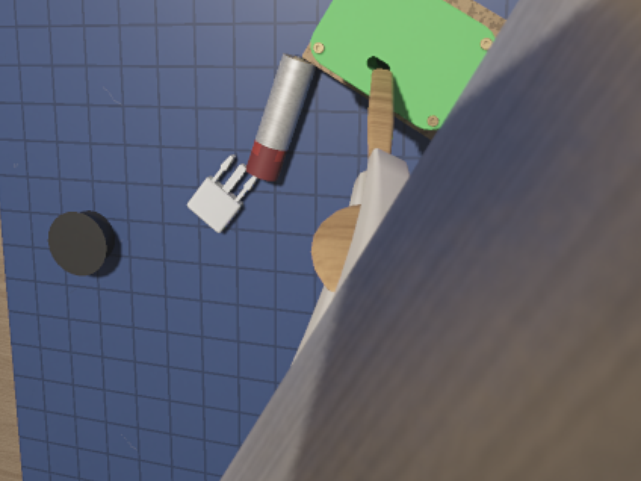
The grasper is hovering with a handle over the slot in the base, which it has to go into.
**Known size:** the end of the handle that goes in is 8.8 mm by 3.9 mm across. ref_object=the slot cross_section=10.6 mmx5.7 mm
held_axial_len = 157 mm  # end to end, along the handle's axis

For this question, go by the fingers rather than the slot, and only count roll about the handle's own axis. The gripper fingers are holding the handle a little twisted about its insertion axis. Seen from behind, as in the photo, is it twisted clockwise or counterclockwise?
Counterclockwise
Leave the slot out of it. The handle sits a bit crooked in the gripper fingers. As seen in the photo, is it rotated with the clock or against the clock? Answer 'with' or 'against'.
against
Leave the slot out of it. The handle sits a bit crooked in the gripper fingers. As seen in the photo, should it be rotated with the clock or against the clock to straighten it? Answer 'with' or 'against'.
with
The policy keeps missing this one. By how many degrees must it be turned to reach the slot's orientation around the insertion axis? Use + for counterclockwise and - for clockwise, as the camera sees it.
-23.0°
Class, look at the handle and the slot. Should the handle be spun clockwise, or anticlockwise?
clockwise
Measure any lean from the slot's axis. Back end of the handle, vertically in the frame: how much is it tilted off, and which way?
13.9°, down
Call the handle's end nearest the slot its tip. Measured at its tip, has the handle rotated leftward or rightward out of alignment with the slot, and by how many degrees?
Leftward, 5.9°
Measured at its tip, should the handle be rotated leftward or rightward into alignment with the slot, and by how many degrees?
Rightward, 5.9°
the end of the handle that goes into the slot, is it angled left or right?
left
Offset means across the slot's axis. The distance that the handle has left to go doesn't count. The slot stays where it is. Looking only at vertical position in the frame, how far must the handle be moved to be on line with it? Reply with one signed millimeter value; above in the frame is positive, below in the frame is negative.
+2 mm
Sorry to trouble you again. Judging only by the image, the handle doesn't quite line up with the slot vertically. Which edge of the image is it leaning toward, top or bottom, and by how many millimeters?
Bottom, 2 mm
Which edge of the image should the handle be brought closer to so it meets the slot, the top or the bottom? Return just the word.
top
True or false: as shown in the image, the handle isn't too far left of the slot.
True
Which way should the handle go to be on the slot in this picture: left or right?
left
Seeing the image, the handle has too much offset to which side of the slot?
The right
